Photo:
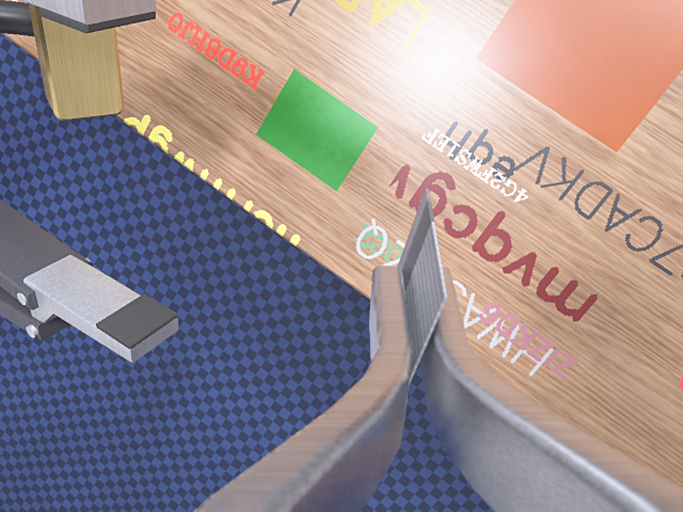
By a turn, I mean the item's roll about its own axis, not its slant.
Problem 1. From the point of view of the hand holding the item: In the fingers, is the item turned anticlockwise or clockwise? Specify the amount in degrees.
12° clockwise

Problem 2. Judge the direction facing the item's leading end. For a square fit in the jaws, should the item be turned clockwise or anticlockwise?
clockwise

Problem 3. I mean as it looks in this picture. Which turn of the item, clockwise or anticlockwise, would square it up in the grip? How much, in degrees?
12° anticlockwise

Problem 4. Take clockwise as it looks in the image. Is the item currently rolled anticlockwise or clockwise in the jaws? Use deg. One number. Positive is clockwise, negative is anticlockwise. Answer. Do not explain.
12
